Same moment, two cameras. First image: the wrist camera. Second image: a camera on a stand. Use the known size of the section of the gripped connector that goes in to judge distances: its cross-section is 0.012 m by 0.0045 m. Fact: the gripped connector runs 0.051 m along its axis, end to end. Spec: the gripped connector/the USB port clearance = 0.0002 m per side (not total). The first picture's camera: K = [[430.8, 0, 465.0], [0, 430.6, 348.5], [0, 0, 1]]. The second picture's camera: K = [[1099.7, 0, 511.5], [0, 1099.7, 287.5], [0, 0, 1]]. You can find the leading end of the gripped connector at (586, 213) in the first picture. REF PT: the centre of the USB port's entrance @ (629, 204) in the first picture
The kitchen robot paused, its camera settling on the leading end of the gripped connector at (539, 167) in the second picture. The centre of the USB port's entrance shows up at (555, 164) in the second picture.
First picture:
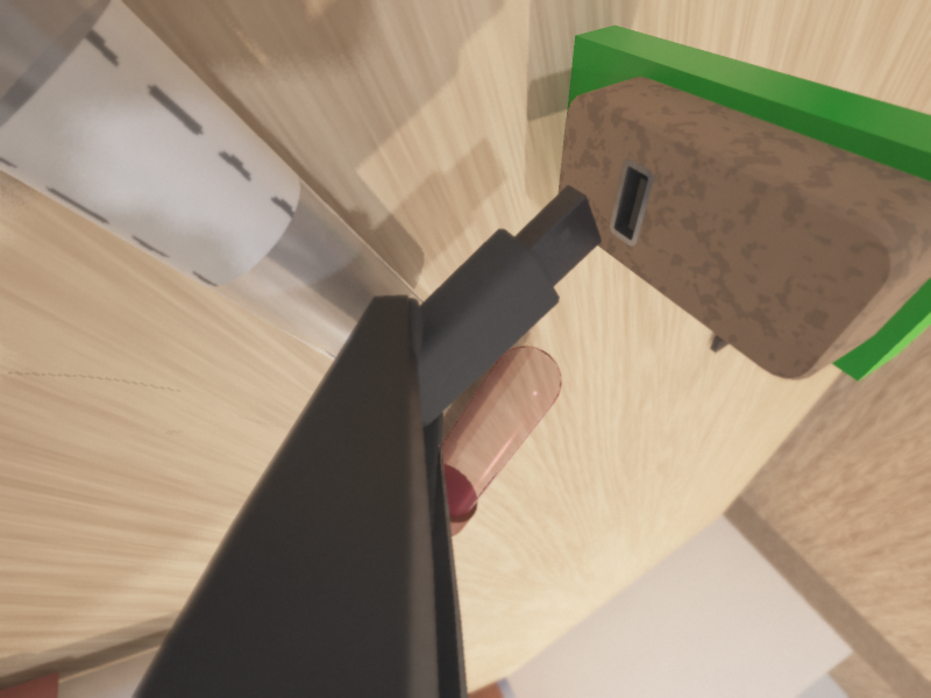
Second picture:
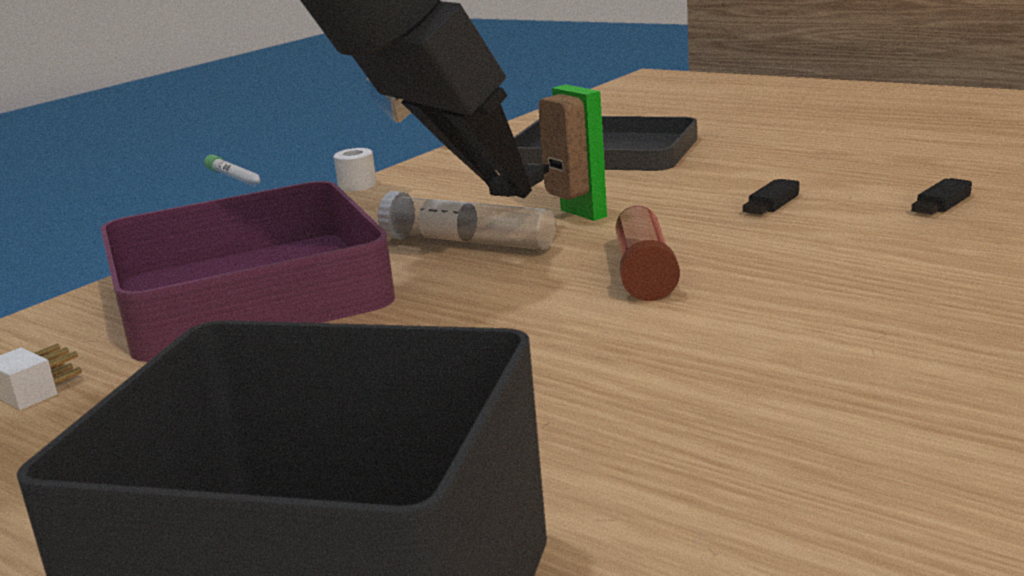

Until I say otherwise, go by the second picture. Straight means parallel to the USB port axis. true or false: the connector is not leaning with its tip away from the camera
false

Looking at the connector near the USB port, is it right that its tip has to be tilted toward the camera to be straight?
Yes

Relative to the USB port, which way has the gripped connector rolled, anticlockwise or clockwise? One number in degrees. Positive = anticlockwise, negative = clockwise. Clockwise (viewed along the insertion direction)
0

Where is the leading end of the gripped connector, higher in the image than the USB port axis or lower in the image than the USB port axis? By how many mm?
0.8 mm higher

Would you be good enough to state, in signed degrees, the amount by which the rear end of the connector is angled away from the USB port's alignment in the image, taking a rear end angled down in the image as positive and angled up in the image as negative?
+7°

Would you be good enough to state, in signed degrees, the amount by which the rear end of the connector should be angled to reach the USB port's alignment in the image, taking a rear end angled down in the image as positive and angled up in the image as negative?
-7°

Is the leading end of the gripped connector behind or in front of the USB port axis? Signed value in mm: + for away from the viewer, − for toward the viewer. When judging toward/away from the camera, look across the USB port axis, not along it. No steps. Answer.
1.8

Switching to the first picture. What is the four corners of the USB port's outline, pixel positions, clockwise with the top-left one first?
(627, 165), (649, 176), (631, 241), (613, 228)

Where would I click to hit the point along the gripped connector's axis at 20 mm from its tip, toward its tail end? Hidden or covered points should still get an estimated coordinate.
(497, 298)

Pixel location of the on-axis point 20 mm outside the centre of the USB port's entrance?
(535, 243)

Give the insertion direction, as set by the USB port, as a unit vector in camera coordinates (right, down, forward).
[0.87, -0.41, 0.27]

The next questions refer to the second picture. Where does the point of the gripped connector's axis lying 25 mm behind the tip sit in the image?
(520, 178)

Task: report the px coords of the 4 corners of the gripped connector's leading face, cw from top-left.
(530, 162), (549, 164), (549, 171), (530, 170)

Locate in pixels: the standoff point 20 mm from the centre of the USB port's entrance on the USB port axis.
(528, 172)

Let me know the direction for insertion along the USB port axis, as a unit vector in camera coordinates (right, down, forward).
[0.81, -0.28, 0.52]

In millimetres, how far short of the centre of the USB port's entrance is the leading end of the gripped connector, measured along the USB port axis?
10.1 mm

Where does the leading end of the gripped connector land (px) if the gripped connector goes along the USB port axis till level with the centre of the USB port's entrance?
(553, 163)

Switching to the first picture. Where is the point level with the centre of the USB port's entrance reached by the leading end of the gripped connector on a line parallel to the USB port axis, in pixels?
(633, 194)
